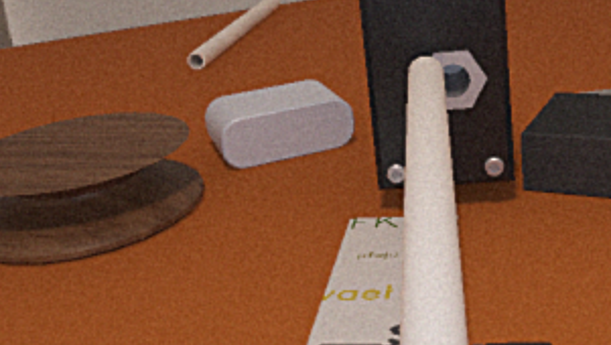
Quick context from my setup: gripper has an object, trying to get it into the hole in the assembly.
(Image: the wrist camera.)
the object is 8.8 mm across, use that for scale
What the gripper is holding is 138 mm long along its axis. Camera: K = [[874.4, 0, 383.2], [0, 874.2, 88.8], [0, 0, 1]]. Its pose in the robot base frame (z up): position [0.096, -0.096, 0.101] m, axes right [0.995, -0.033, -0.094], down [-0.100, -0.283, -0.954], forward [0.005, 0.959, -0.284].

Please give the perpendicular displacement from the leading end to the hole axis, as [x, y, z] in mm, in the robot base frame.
[6.7, -0.5, -4.1]
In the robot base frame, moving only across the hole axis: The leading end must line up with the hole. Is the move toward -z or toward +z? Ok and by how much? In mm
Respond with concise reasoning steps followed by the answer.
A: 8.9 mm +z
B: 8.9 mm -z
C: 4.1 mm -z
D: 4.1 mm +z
Move to the right ≈ 6.7 mm, along [1.00, -0.07, -0.01]
Move further from the camera ≈ 4.0 mm, along [-0.01, 0.00, -1.00]
z: 6.7 × -0.01 + 4.0 × -1.0 = -4.1 mm
So: C
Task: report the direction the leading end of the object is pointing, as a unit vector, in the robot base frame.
[0.07, 1.00, 0.04]
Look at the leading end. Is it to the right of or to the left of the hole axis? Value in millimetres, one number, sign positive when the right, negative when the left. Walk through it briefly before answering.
Leading end at [425, 73], hole at [452, 81]
Gap along the axis ≈ 4.9 mm
Pushed straight in, it lands at [425, 67]
Its miss has a component of 26.1 px to the left
Scale that way ≈ 3.9 px/mm
Offset = 26.1 / 3.9 = 6.7 mm
So: -6.7
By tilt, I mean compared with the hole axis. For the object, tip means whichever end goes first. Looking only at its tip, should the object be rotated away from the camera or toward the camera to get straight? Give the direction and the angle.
Away from the camera, 2°
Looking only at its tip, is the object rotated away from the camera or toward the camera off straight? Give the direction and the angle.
Toward the camera, 2°
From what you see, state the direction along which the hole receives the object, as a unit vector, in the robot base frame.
[0.07, 1.00, 0.00]
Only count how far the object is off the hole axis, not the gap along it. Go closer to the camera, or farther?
Farther.
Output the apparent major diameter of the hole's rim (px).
35 px
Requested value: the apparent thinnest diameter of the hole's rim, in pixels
33 px
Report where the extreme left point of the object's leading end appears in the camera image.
[408, 74]
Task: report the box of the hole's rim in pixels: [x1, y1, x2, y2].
[435, 64, 470, 97]
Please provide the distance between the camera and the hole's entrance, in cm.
22.6 cm
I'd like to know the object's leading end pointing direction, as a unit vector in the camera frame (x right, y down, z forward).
[0.04, -0.33, 0.94]
